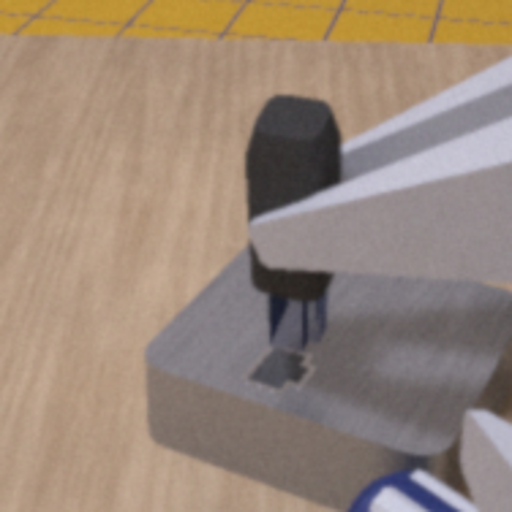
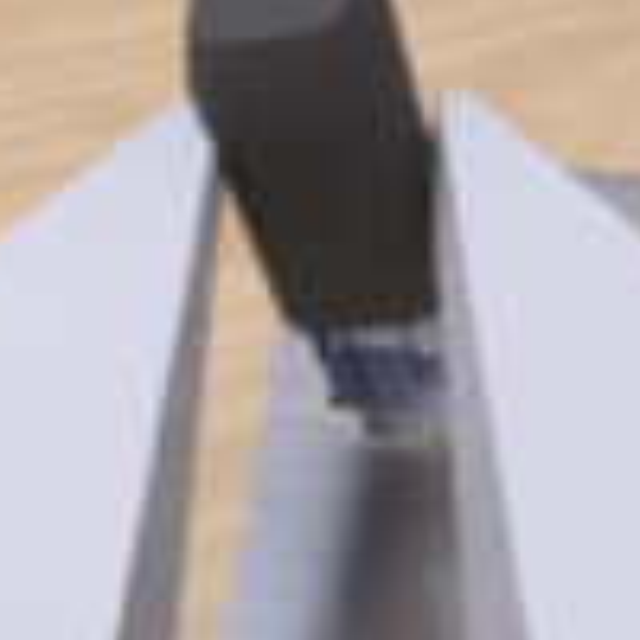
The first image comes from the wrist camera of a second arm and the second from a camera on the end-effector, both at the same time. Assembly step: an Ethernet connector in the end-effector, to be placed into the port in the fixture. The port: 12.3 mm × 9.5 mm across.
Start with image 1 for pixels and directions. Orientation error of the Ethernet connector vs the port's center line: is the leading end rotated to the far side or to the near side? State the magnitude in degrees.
12° to the far side
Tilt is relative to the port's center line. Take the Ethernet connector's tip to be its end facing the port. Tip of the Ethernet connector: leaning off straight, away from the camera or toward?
Away
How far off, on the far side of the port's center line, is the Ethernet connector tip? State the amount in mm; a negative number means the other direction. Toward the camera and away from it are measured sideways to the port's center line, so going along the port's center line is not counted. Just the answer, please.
-1.4
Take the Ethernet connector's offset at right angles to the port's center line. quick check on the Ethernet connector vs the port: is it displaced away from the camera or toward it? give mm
toward the camera, 1.4 mm
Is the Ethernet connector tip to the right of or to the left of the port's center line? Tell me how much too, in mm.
3.2 mm right
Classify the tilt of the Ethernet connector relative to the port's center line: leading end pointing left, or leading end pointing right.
Right
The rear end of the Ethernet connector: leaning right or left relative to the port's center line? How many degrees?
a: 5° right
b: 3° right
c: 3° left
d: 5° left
c
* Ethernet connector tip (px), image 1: (295, 329)
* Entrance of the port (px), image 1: (277, 367)
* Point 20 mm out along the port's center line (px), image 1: (281, 284)
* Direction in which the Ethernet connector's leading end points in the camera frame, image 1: [0.06, 0.69, 0.72]
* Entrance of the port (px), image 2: (396, 381)
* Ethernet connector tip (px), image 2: (397, 353)
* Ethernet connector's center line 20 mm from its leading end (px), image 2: (353, 225)
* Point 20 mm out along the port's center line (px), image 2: (404, 258)
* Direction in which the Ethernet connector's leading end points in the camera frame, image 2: [0.19, 0.67, 0.72]
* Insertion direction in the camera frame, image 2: [-0.02, 0.69, 0.72]
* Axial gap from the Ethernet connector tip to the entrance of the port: 10.6 mm
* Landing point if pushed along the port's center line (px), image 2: (393, 415)
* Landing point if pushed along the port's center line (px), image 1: (293, 372)
